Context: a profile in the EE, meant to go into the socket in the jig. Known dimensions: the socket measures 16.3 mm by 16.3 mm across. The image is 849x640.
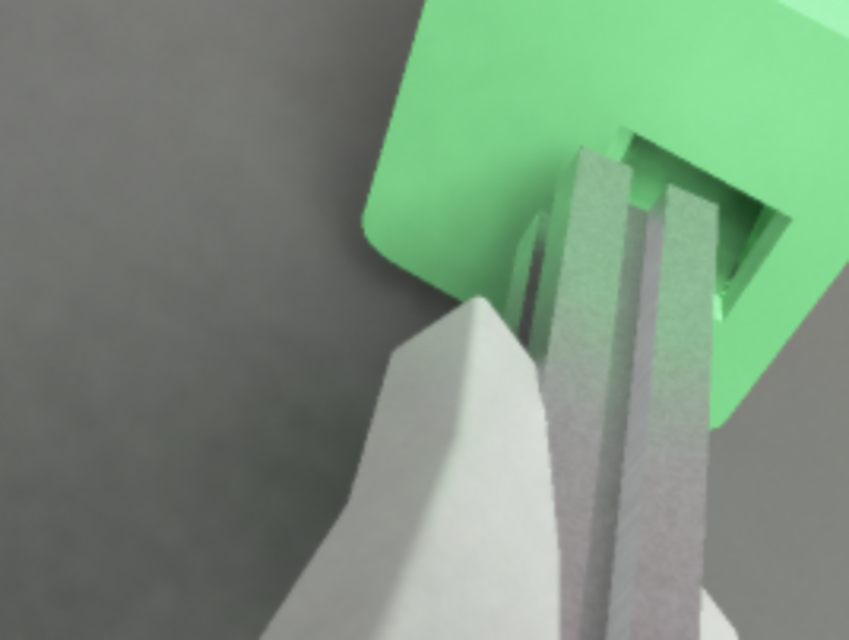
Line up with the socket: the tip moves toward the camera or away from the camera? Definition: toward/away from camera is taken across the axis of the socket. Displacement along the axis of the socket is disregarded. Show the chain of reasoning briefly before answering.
Tip at (615, 225), socket at (673, 227)
Gap along the axis ≈ 6.0 mm
Pushed straight in, it lands at (637, 187)
Its miss has a component of 17.6 px toward the camera
Scale that way ≈ 6.45 px/mm
Offset = 17.6 / 6.45 = 2.7 mm
Final answer: Away
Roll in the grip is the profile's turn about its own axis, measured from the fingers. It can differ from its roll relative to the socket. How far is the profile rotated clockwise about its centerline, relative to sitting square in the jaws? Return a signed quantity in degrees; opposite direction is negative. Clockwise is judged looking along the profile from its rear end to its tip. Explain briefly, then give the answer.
Across its tip, its midline runs from (548, 196) to (681, 253)
Square in the fingers, that would run from (570, 176) to (658, 271)
So it's rolled about 27° counterclockwise
Final answer: -27
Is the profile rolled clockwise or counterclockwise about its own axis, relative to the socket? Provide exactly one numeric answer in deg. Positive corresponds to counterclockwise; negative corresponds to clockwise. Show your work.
Across its tip, its midline runs from (548, 196) to (681, 253)
Matched to the socket, that would run from (545, 202) to (685, 248)
So it's rolled about 7° clockwise
Final answer: -7
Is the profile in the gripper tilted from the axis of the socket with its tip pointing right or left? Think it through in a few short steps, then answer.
Tip at (615, 225)
30 mm back along its center line: (586, 458)
If it were straight, that would be at (485, 450)
The difference has a component of 91.8 px right
At about 11.68 px/mm, that's 91.8 / 11.68 = 7.9 mm
Its rear end leans asin(7.9 / 30) = 15° that way, so its tip points left
Final answer: Left
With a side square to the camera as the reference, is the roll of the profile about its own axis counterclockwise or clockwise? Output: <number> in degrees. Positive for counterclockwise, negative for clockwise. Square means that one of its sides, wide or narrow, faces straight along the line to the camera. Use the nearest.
-21
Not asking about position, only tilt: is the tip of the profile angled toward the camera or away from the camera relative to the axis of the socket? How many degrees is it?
Away, 10 degrees
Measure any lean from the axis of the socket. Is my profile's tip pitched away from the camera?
Yes.
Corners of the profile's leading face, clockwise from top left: (581, 145), (718, 205), (647, 299), (518, 244)
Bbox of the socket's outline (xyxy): [582, 141, 773, 307]
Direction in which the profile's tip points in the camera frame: [0.15, -0.64, 0.76]
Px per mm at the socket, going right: 9.7
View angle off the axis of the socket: 48 degrees
